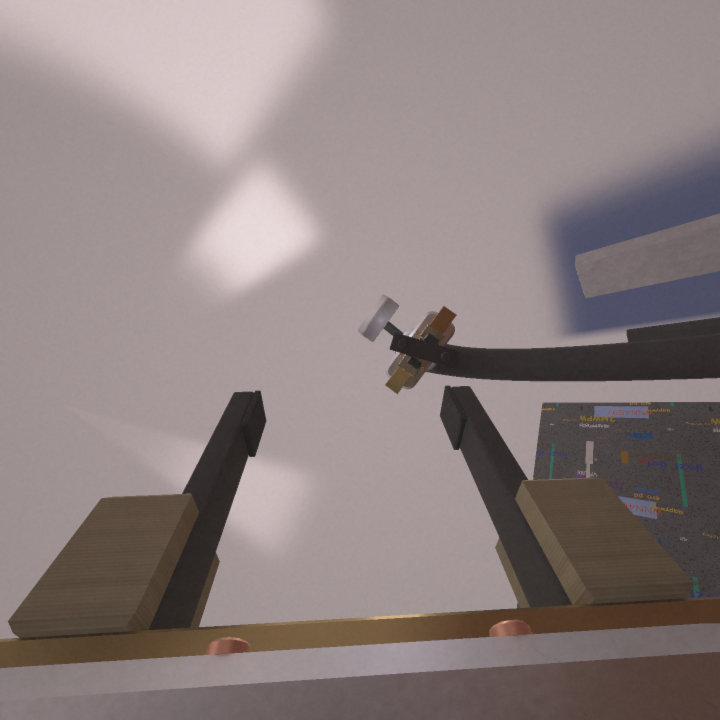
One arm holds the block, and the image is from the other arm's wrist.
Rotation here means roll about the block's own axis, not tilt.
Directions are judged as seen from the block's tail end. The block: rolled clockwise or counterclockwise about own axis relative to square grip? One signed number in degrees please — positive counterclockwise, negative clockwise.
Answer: -19
